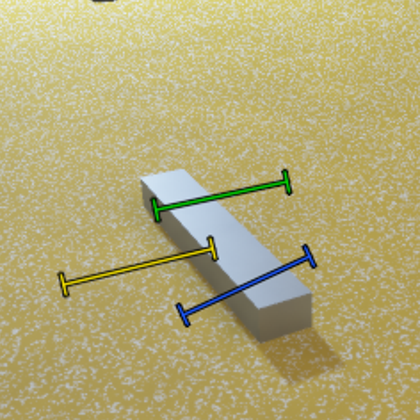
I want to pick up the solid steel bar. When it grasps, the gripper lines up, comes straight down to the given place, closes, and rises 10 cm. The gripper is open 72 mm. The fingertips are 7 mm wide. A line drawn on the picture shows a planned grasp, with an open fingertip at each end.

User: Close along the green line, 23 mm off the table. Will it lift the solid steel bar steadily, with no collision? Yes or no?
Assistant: No
